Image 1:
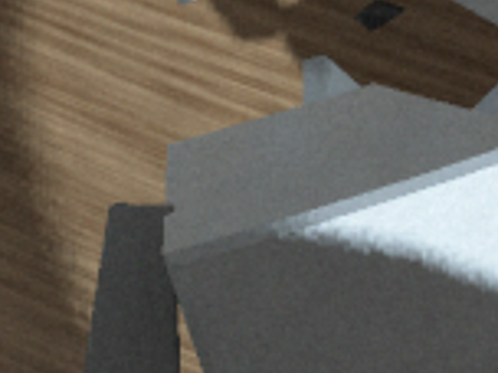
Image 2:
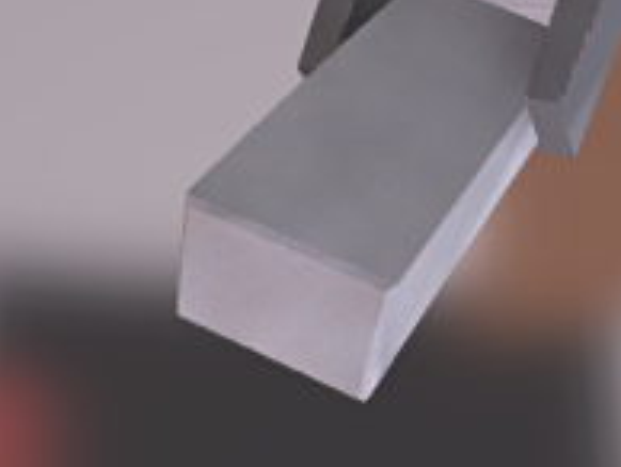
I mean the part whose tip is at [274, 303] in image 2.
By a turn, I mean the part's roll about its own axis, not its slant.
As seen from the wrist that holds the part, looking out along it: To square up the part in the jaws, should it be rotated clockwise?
Yes

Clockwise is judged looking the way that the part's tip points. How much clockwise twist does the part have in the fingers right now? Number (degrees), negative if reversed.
-16

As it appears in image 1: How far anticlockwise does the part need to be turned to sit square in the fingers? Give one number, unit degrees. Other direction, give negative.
-16
